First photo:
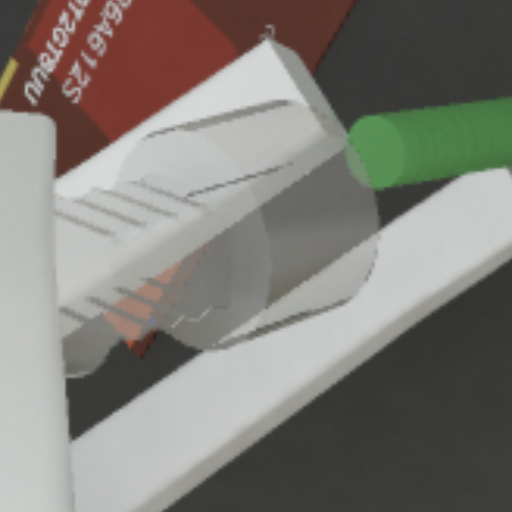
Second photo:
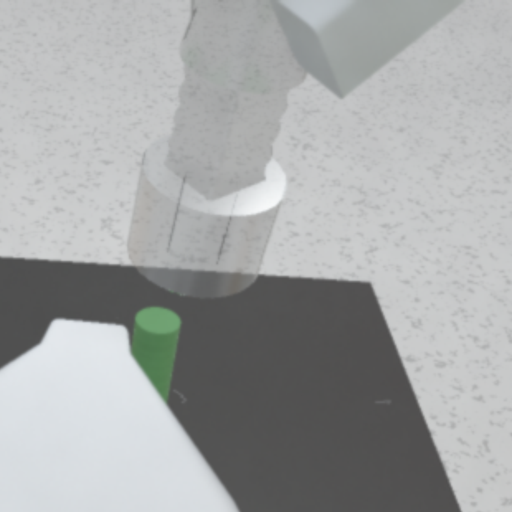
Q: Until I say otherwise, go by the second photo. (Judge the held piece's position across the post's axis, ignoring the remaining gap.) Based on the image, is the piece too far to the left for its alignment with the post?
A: No

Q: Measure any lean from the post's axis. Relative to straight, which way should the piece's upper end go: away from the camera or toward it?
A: Its upper end should go away from the camera.

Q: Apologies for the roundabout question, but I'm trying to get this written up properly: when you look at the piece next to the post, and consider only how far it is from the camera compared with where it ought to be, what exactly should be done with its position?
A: Move it farther from the camera

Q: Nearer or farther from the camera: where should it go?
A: farther

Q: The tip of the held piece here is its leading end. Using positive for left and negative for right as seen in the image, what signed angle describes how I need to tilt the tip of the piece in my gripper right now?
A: -4°
